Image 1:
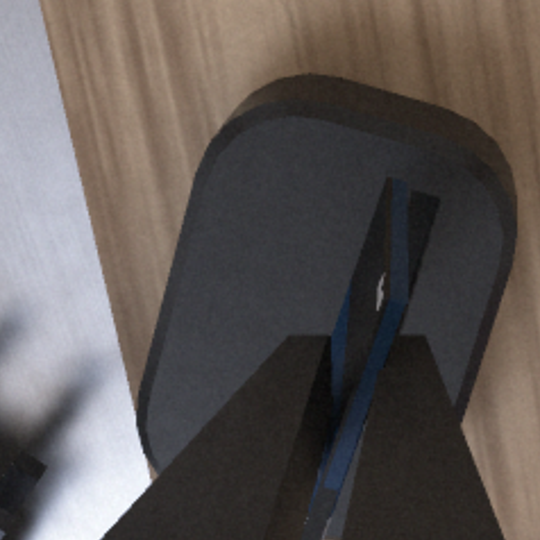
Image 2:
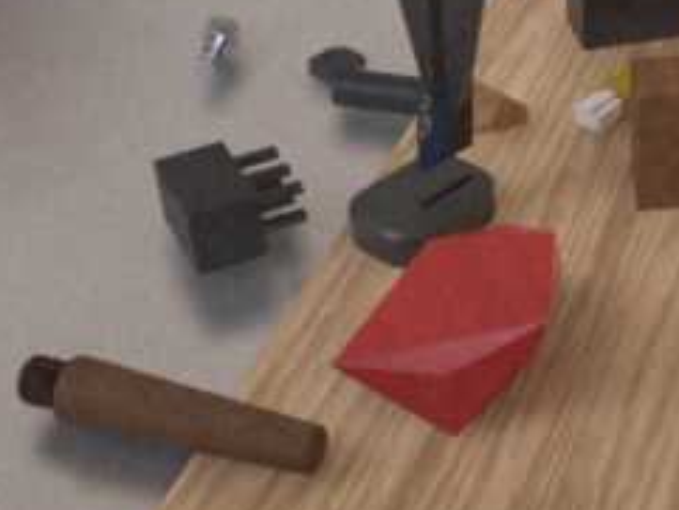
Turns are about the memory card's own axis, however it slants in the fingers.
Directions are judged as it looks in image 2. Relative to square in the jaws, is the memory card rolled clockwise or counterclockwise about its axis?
clockwise
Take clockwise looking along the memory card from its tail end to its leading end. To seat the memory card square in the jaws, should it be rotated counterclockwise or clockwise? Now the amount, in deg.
counterclockwise, 20°
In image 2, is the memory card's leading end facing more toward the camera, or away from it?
away
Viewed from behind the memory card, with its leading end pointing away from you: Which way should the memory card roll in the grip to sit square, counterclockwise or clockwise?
counterclockwise
